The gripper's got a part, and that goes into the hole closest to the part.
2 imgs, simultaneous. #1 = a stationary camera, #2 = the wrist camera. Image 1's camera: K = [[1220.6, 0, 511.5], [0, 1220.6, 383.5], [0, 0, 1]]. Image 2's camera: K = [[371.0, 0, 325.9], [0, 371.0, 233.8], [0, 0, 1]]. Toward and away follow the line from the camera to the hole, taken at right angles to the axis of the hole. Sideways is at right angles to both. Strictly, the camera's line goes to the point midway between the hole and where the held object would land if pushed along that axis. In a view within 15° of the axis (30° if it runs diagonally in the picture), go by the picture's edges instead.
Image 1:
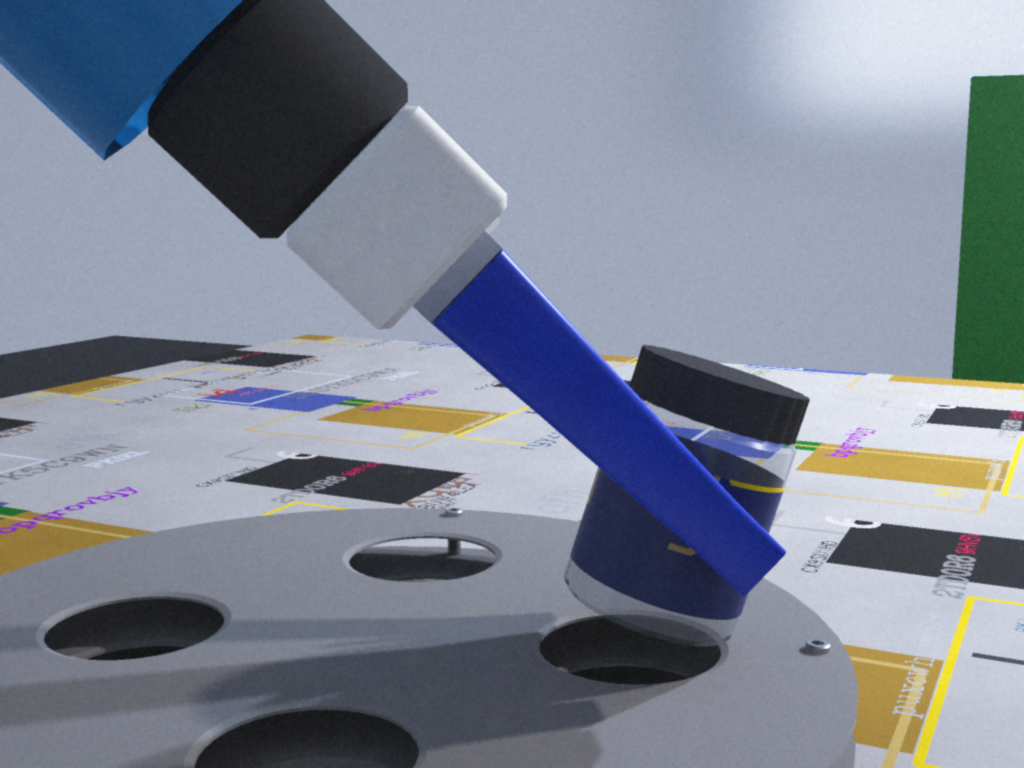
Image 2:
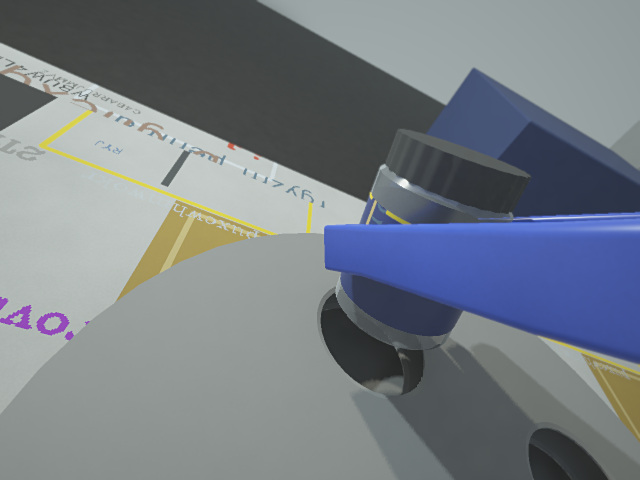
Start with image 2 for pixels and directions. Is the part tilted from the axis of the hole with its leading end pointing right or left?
Right

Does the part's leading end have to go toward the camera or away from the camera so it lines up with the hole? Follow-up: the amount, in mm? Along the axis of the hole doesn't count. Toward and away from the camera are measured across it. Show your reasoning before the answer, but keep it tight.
Image 2: leading end at (390, 310), hole at (375, 335)
Image 1: leading end at (646, 609), hole at (629, 644)
Let g be the gap along the axis, d the offset away from image 2's camera, and s the offset to the right in image 2
s ≈ -2.3 mm
In image 2 it looks 11.0 mm out along the axis: 0.74 g + 0.67 d + 0.01 s = 11.0
In image 1 it looks 9.2 mm out along the axis: 0.93 g - 0.32 d - 0.2 s = 9.2
Solving: g = 10.9 mm, d = 4.4 mm
=> Toward, 4.4 mm

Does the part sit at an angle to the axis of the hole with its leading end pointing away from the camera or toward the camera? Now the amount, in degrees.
Toward, 6 degrees
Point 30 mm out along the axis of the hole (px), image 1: (631, 537)
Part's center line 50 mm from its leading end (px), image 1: (705, 432)
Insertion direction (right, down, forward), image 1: [0.00, 0.98, 0.17]
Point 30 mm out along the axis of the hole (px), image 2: (418, 290)
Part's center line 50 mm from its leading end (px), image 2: (441, 197)
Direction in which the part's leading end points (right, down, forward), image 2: [-0.29, 0.87, 0.39]
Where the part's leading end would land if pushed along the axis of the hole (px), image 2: (376, 325)
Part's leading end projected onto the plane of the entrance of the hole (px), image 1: (645, 648)

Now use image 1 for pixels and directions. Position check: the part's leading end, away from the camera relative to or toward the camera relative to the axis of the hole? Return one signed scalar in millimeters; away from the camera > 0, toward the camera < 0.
-2.4

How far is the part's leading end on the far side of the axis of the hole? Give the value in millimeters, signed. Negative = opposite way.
-2.4
